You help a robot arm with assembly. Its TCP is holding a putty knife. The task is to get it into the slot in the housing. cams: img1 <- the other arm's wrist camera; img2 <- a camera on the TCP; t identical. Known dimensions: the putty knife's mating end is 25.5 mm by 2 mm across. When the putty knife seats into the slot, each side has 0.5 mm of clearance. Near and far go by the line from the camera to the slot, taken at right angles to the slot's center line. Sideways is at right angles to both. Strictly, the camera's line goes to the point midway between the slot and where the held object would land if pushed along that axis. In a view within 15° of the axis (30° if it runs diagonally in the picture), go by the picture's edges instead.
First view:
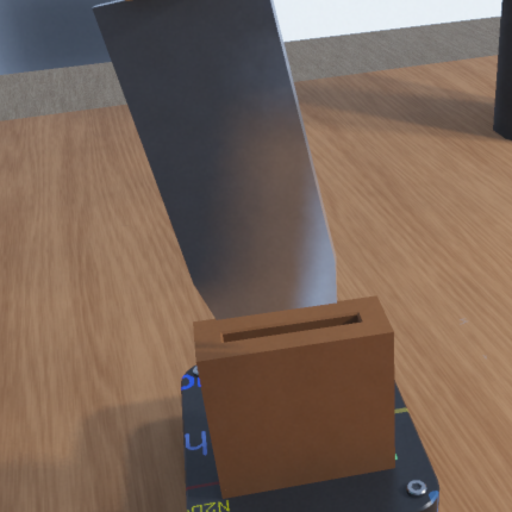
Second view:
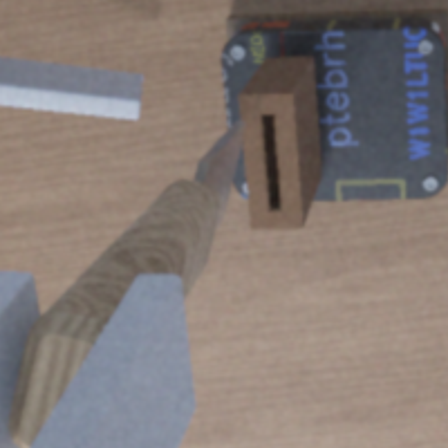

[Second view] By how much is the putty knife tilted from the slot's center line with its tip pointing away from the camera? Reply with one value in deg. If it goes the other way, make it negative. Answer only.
10

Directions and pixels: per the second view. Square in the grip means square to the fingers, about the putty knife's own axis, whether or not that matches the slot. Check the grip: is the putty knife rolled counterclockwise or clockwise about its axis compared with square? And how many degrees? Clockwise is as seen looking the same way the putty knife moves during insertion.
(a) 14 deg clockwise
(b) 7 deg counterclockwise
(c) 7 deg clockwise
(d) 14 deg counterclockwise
a

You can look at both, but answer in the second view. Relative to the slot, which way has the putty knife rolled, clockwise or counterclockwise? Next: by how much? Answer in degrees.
clockwise, 16 deg

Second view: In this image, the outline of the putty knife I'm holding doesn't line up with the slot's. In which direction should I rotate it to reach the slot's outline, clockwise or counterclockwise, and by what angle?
Counterclockwise, 16°.
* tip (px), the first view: (276, 310)
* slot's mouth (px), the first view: (291, 326)
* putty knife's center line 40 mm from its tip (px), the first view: (206, 83)
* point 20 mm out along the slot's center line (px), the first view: (282, 232)
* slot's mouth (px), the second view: (271, 163)
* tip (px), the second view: (234, 165)
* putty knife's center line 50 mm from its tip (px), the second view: (192, 219)
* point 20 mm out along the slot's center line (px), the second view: (255, 194)
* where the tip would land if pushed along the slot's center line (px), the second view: (242, 152)
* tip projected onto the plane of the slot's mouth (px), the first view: (280, 350)

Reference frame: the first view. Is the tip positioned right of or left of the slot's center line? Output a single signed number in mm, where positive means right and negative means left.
-3

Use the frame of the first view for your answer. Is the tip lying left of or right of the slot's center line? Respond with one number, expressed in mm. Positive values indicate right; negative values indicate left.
-3
